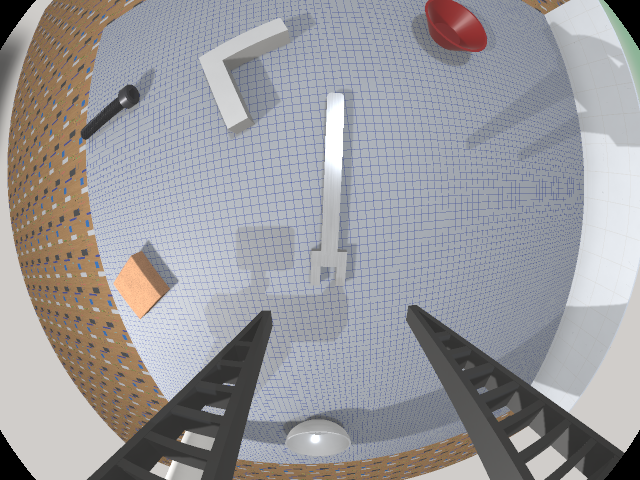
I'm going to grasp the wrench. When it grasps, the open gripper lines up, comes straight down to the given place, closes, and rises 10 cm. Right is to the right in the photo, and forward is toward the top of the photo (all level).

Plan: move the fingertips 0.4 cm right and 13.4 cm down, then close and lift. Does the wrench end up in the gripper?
Yes.
